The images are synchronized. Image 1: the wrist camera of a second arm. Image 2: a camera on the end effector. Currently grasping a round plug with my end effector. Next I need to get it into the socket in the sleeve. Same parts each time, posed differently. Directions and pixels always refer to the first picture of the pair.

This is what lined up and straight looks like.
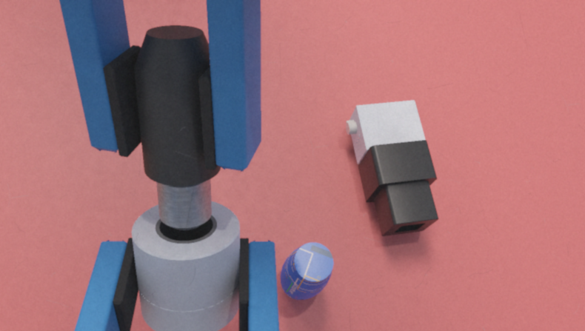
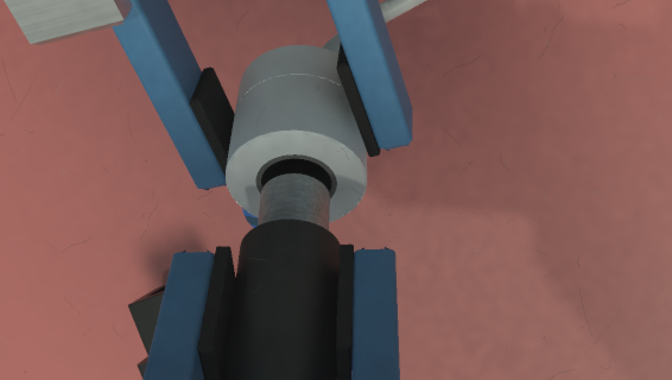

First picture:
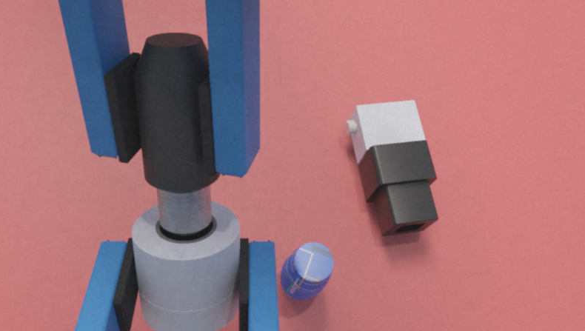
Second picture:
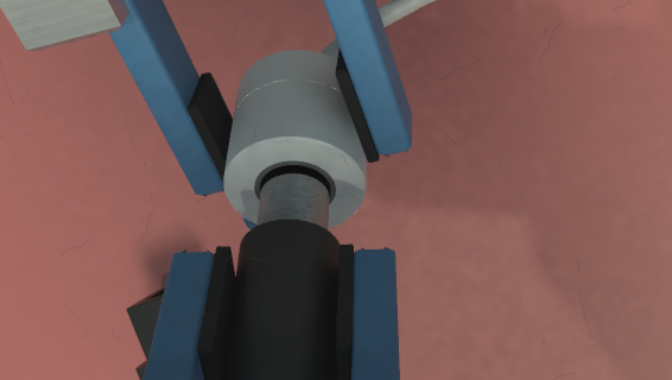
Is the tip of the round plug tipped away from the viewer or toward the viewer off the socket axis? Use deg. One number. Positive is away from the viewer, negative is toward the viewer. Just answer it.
-0.1
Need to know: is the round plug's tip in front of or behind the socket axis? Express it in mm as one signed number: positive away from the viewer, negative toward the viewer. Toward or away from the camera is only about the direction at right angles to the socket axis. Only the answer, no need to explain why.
0
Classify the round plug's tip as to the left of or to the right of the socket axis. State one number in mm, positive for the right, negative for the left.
0
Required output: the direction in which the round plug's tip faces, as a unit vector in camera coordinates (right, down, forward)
[-0.03, 0.87, 0.49]
